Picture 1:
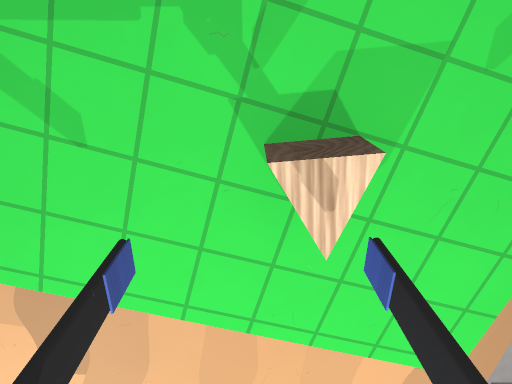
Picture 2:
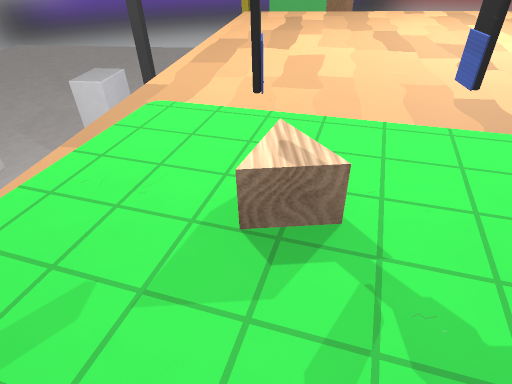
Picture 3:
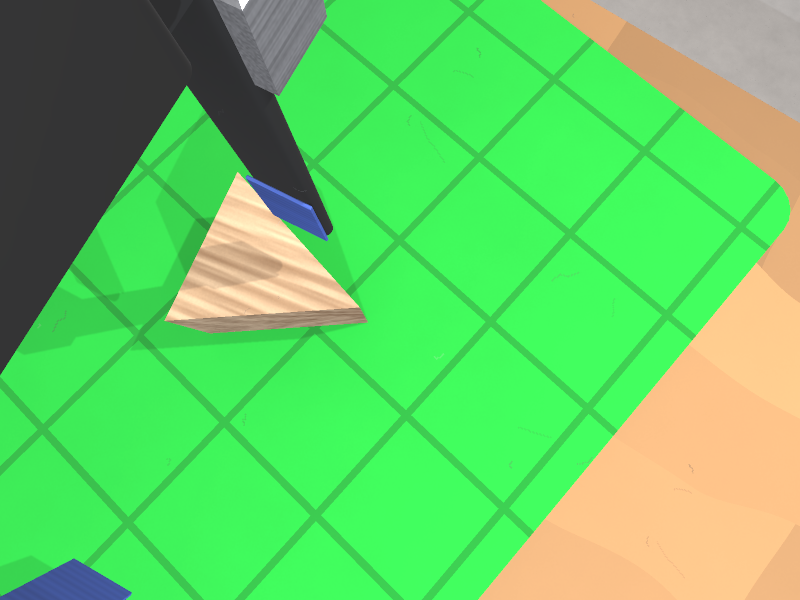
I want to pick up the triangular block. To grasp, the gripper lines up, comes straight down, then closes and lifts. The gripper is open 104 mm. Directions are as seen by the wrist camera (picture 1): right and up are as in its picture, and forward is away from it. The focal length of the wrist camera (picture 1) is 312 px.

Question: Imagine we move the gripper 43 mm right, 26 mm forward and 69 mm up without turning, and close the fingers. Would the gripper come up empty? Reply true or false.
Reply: true

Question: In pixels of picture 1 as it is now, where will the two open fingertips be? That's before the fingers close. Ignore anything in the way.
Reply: (234, 114) and (430, 114)

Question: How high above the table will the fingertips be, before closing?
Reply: 17 mm

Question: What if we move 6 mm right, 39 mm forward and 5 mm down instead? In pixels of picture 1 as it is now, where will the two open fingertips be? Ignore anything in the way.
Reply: (170, 251) and (352, 249)

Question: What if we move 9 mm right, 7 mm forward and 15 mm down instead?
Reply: (157, 285) and (380, 283)
